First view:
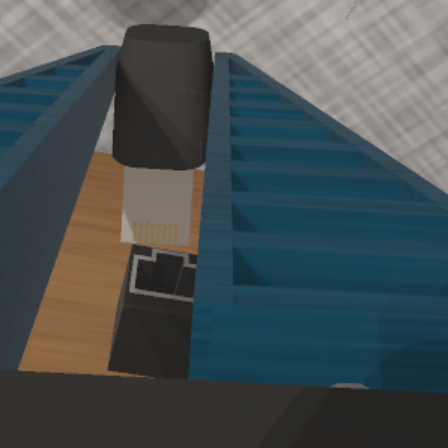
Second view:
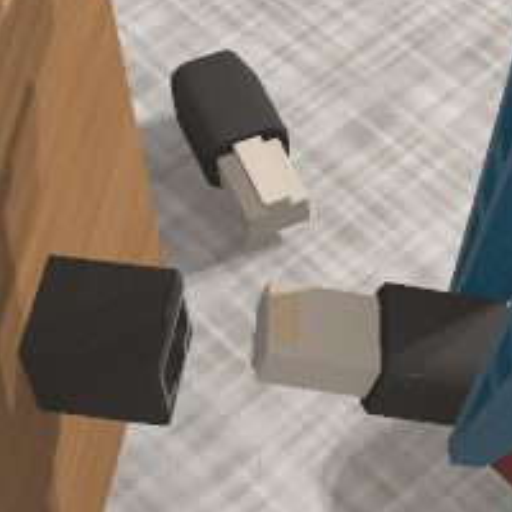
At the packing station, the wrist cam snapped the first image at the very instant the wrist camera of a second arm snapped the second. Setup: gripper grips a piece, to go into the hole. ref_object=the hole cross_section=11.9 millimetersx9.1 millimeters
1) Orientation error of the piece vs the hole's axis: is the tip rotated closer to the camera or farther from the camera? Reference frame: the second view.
closer
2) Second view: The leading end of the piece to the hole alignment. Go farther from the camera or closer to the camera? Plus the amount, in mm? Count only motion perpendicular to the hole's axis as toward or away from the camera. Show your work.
The second view: tip at (261, 329), hole at (176, 349)
The first view: tip at (156, 235), hole at (168, 278)
Let g be the gap along the axis, d the offset away from the second view's camera, and s the offset downward in the second view
s ≈ -3.8 mm
In the second view it looks 10.5 mm out along the axis: 0.98 g + 0.21 d = 10.5
In the first view it looks -4.1 mm across the axis (right is positive): -0.65 d + 0.76 s = -4.1
Solving: g = 10.3 mm, d = 1.9 mm
Final answer: 1.9 mm closer
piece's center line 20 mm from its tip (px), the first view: (162, 126)
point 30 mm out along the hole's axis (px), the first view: (203, 151)
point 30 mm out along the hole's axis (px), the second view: (409, 377)
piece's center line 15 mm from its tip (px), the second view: (373, 347)
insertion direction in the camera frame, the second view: [-0.99, -0.12, 0.10]
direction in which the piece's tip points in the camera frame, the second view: [-0.96, -0.15, -0.25]
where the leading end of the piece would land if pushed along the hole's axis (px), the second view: (182, 320)
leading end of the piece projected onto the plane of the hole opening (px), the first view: (145, 277)
